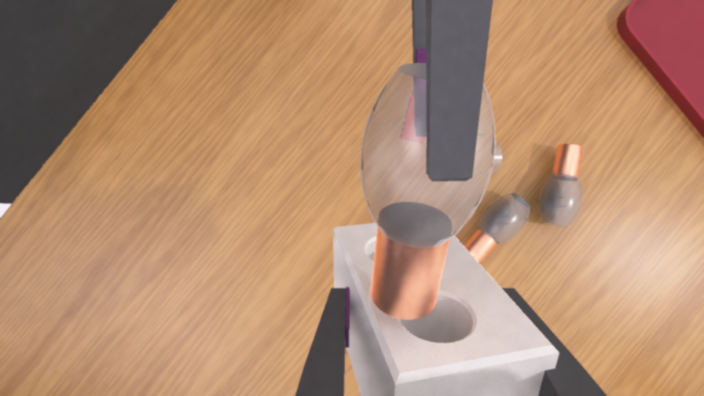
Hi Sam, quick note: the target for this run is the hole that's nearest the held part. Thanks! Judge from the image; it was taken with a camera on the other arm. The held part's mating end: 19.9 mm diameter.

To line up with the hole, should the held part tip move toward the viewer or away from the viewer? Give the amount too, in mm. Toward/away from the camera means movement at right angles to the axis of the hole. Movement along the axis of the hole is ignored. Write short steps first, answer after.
Tip at x=402, y=296, hole at x=435, y=314
Gap along the axis ≈ 6.9 mm
Pushed straight in, it lands at x=401, y=314
Its miss has a component of 5.4 px toward the viewer
Scale that way ≈ 2.14 px/mm
Offset = 5.4 / 2.14 = 2.5 mm
Answer: 2.5 mm away

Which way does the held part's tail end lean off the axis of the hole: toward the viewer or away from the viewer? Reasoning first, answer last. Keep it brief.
If it were straight, the held part would be seen about 52° from end-on
It's seen about 49° from end-on
Its tail end leans 52 - 49 = 3° toward the viewer, so its tip points away from the viewer
Answer: Toward

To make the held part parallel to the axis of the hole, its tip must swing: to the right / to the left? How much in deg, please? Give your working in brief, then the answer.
Tip at x=402, y=296
30 mm back along its center line: x=416, y=211
If it were straight, that would be at x=409, y=207
The difference has a component of 8.1 px to the right
At about 3.75 px/mm, that's 8.1 / 3.75 = 2.2 mm
Its tail end leans asin(2.2 / 30) = 4° that way, so its tip points to the left
Answer: 4 deg right

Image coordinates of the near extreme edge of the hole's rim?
x=434, y=339

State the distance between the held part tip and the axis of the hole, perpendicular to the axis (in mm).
10.7
